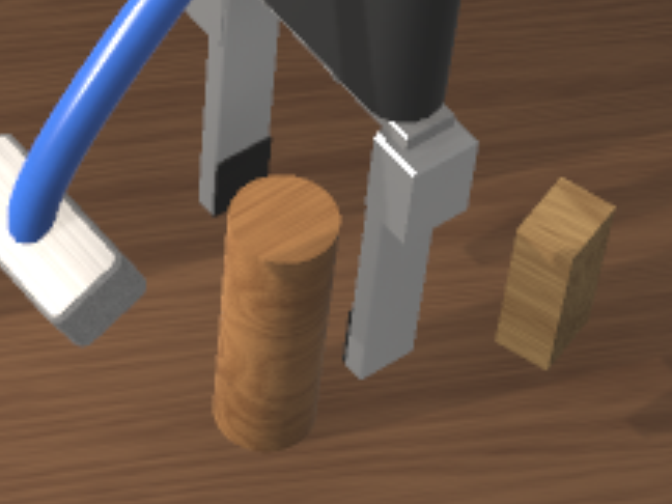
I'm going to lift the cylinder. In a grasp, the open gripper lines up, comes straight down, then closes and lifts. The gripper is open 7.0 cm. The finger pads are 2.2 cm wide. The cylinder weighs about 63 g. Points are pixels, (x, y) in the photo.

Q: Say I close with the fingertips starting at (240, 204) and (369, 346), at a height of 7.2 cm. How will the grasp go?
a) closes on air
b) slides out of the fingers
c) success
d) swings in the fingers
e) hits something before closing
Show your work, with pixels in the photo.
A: Way in: clear.
The fingers overlap it by 3.3 cm from their tips.
Width at the pads: 3.5 cm
Once gripped, the pads press on it head-on.
Weight: about 63 g
Center of mass: (274, 318), 0.9 cm horizontally from the middle of where it's gripped
The pads can hold that.
Answer: c
